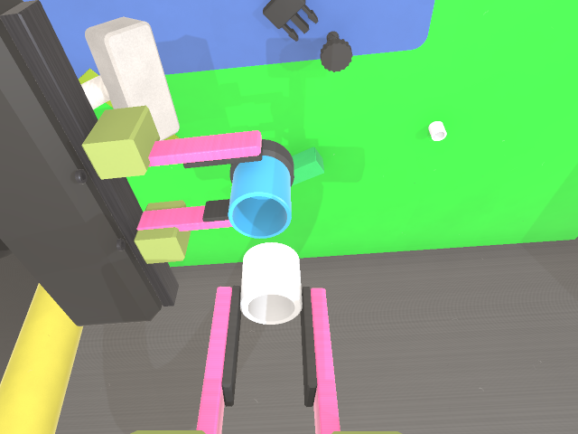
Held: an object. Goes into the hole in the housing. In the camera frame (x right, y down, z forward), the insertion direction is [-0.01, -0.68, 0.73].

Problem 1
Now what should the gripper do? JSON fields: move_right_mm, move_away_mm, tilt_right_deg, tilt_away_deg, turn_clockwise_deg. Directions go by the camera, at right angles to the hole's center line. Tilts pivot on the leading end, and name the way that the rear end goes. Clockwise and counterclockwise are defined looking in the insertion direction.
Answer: {"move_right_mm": -4.1, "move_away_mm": 1.6, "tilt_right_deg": -1, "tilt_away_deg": 0, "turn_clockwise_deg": 0}
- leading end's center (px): (271, 261)
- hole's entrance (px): (259, 217)
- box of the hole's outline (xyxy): [232, 196, 287, 236]
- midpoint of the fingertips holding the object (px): (271, 297)
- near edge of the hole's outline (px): (260, 196)
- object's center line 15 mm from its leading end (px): (271, 304)
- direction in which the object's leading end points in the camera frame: [-0.03, -0.68, 0.73]
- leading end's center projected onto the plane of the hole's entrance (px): (272, 214)
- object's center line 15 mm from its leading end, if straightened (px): (270, 304)
